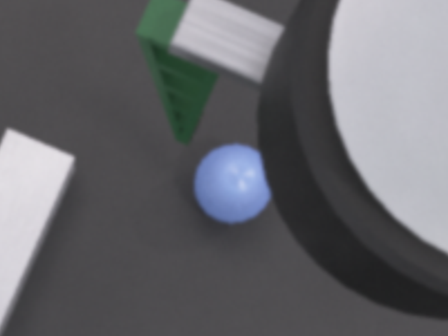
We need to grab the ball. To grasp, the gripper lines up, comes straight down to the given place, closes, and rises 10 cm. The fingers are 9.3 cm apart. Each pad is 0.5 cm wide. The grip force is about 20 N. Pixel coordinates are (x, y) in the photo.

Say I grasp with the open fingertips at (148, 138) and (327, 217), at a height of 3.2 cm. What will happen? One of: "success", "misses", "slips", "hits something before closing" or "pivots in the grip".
slips
